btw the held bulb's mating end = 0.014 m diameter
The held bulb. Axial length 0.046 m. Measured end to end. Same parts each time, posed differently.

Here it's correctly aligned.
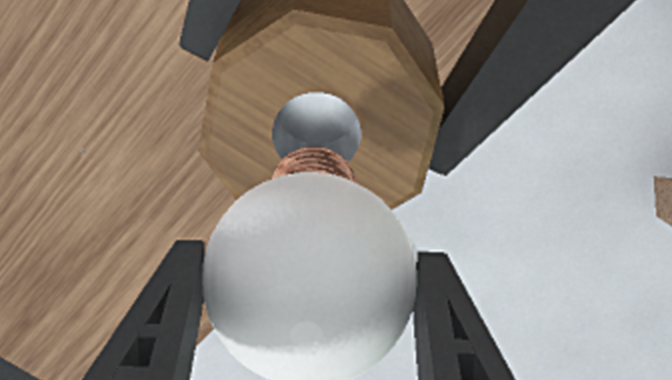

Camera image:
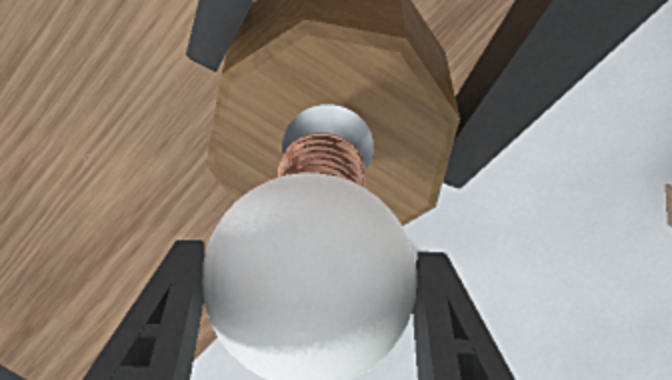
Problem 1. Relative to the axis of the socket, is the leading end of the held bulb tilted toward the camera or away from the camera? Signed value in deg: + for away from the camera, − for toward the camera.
-5
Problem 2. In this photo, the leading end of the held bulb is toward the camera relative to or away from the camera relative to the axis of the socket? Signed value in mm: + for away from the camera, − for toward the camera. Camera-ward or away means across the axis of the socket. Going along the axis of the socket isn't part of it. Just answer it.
-2

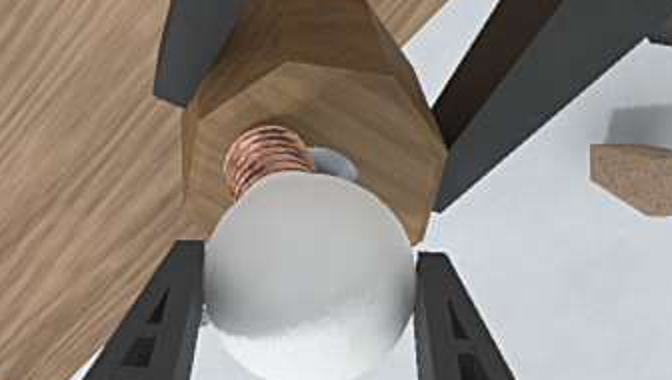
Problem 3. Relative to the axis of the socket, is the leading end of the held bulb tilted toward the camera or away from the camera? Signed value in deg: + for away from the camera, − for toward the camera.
-6
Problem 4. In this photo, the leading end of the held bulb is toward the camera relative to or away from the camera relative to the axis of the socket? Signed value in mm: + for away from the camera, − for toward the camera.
-7

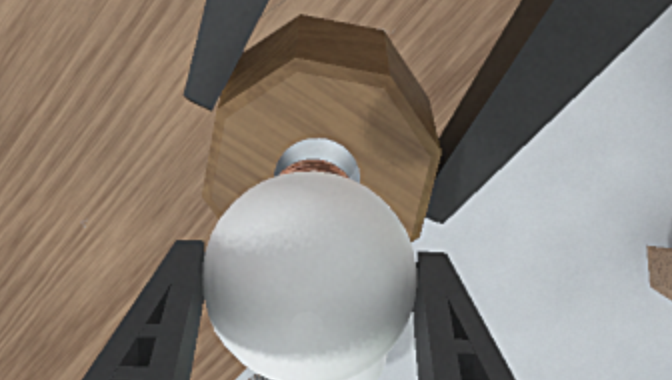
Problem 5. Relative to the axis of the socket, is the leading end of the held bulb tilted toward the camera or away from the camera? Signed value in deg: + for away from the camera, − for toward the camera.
0
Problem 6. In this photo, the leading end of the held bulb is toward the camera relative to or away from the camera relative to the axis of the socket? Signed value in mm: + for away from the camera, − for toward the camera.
-6

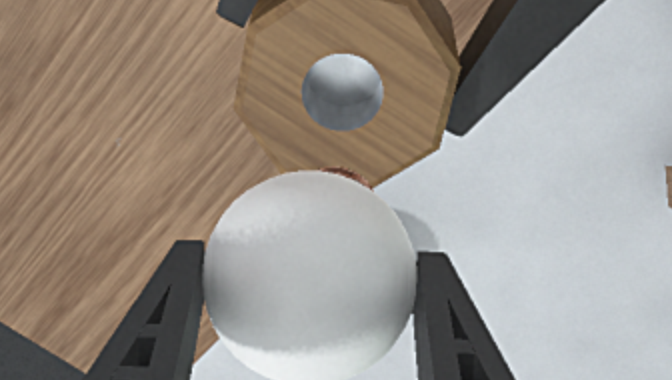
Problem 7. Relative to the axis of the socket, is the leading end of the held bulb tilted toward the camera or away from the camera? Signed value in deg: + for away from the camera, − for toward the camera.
5
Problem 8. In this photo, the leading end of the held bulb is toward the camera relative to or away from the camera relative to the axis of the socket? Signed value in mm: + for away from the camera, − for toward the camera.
4

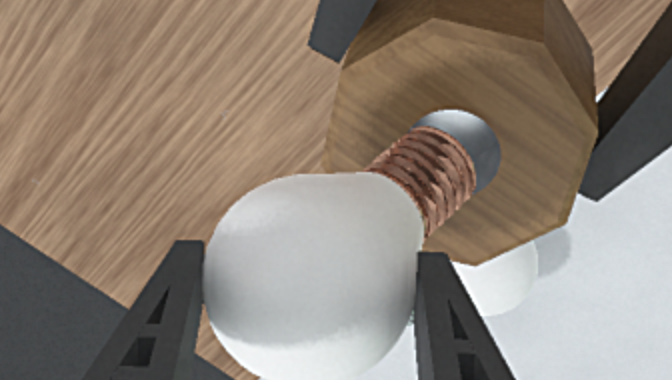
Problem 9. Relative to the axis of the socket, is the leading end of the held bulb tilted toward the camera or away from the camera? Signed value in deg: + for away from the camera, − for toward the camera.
-16
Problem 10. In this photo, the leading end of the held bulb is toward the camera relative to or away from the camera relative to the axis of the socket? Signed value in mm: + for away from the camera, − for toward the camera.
-2

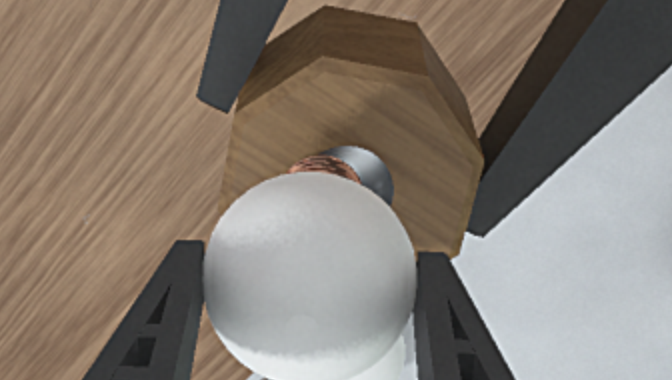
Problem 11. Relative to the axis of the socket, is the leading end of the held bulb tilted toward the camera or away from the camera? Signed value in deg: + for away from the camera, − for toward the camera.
0
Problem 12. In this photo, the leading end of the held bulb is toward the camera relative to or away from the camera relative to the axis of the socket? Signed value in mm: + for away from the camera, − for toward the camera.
0

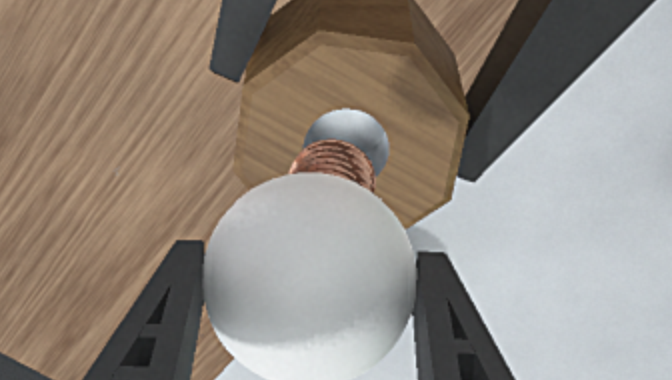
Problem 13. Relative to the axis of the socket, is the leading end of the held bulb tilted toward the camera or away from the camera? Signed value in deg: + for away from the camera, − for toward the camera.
-3
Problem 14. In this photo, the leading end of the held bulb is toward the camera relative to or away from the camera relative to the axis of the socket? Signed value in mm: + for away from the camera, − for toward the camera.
-7
